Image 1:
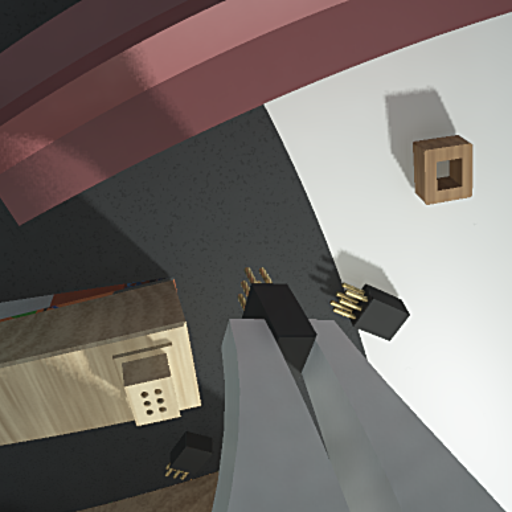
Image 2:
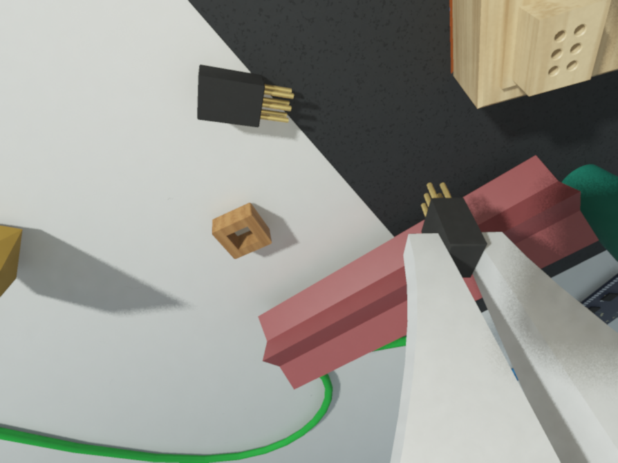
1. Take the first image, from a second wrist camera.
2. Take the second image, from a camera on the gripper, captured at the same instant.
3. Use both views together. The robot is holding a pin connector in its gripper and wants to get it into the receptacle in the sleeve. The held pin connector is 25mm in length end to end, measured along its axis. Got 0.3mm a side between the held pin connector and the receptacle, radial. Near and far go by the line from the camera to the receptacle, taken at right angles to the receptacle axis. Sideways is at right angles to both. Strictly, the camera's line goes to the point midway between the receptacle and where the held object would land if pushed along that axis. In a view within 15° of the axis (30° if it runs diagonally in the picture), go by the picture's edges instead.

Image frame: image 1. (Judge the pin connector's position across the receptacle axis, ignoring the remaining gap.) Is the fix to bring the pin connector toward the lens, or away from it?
Away from the lens, 27 mm.

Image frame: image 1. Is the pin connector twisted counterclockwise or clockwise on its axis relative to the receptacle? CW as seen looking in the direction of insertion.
Clockwise

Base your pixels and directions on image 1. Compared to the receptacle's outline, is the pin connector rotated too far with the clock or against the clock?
with

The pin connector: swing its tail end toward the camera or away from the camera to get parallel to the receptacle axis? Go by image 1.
Toward

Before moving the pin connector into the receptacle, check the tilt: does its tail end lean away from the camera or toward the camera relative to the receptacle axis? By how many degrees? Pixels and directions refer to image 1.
Away, 2 degrees
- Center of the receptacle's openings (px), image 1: (153, 402)
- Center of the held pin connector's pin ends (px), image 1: (250, 283)
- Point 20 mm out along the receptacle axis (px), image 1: (163, 464)
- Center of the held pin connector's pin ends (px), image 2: (432, 195)
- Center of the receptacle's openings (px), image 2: (566, 51)
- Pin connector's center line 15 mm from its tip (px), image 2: (448, 233)
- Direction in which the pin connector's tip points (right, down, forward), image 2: [-0.01, -0.69, 0.72]
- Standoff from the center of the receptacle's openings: 0 mm
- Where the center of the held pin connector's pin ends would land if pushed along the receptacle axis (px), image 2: (432, 194)
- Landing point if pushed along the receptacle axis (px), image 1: (250, 282)
